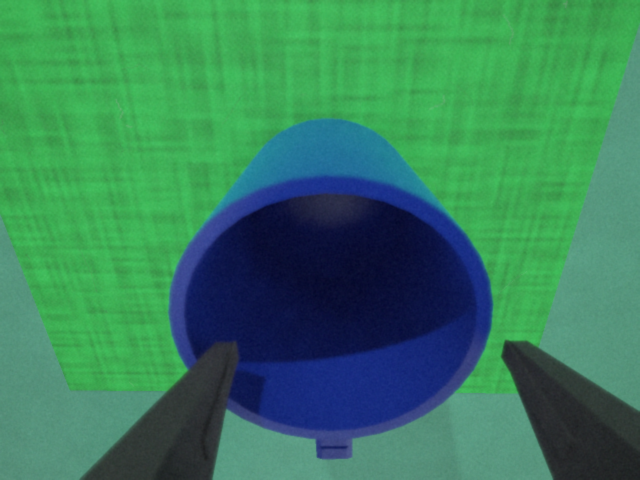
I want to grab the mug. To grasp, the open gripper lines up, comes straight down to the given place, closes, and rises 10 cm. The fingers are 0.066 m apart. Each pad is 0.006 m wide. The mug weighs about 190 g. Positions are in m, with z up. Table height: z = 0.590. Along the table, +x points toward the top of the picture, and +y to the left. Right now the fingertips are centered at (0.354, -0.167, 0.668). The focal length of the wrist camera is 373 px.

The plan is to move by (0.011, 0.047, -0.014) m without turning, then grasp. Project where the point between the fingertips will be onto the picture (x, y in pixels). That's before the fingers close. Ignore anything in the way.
(194, 280)

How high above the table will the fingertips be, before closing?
0.064 m

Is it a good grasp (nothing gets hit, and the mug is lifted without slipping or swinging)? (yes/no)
yes

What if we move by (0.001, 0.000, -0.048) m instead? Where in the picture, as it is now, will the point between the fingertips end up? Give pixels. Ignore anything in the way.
(355, 255)

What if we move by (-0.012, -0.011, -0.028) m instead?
(392, 320)

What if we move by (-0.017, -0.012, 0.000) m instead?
(410, 398)

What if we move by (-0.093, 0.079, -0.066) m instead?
(193, 400)

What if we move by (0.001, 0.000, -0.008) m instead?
(364, 325)

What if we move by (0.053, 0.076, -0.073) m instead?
(149, 97)

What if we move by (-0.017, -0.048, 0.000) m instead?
(544, 399)

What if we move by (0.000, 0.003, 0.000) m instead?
(356, 348)
